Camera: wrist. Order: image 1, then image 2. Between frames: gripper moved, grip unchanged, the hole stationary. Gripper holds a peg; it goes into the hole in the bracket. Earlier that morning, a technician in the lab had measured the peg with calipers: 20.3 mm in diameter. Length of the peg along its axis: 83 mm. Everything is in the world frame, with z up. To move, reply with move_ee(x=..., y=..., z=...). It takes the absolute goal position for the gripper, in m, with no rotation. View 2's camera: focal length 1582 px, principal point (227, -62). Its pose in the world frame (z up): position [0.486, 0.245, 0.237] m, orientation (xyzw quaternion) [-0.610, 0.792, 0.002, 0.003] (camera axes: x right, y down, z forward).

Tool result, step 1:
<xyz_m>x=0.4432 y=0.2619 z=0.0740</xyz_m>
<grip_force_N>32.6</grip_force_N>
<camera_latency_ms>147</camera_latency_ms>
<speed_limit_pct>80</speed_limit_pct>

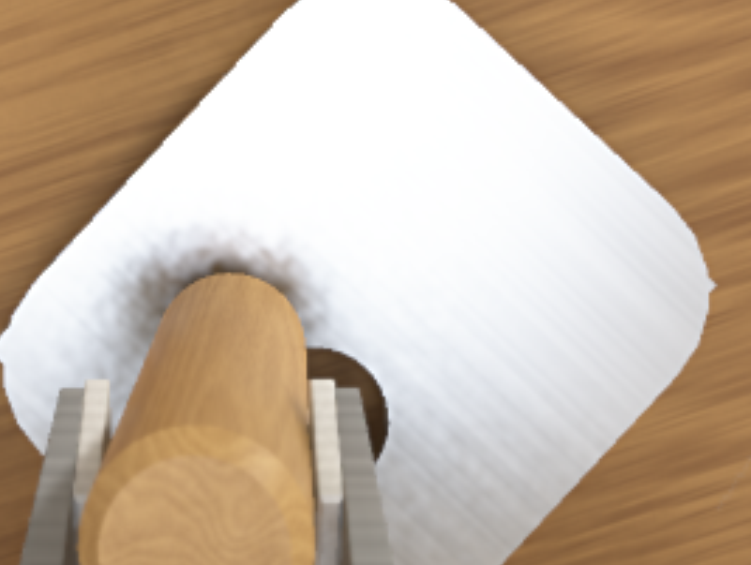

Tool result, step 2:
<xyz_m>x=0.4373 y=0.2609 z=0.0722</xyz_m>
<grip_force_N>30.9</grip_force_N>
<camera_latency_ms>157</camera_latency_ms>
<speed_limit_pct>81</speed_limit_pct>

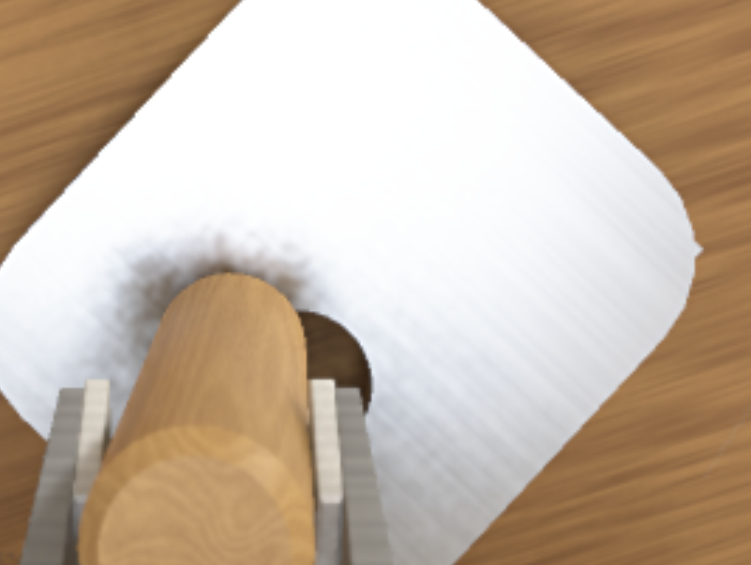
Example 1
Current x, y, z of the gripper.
x=0.4373 y=0.2609 z=0.0722
